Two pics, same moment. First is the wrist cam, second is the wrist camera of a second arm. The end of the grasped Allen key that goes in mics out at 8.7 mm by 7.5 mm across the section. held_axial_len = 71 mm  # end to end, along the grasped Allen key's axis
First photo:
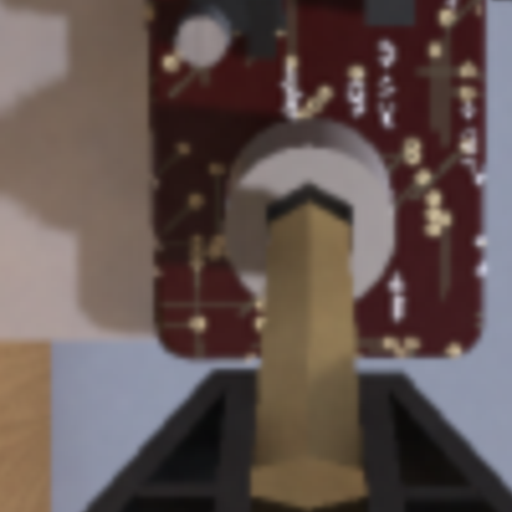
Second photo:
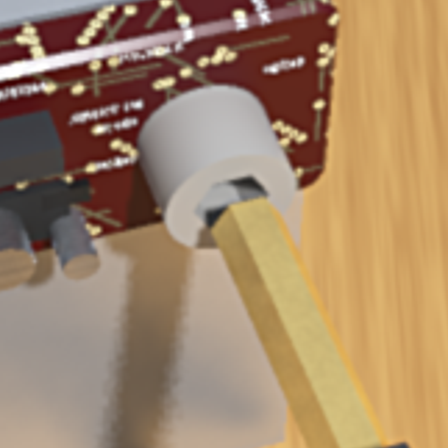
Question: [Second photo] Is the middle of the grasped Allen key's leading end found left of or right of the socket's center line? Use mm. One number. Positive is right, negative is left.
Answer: 1
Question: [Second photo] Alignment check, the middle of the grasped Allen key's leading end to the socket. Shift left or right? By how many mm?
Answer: Left, 1 mm
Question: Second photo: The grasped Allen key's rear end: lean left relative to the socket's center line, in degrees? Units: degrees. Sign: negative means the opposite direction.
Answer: -0.4
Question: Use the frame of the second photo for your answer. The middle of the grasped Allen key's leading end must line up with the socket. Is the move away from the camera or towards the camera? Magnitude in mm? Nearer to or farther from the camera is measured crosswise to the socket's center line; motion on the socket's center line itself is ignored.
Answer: 0 mm
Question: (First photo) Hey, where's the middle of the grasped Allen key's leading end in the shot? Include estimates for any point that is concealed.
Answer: x=308, y=245
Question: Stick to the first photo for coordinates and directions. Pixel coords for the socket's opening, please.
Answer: x=309, y=230
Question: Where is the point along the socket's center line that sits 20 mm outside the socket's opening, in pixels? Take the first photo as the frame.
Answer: x=309, y=295
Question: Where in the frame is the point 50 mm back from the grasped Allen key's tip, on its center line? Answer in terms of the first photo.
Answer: x=307, y=448
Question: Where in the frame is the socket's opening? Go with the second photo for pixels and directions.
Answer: x=231, y=202
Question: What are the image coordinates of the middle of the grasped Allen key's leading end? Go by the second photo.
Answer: x=244, y=218
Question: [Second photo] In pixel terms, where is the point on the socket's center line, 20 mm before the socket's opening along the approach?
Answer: x=288, y=331
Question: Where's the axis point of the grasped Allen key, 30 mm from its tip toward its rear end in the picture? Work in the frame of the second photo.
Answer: x=336, y=418
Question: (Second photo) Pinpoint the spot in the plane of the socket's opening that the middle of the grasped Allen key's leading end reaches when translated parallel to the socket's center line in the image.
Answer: x=237, y=201
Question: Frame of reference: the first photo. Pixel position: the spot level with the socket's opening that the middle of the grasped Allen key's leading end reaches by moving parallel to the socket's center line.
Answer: x=308, y=237
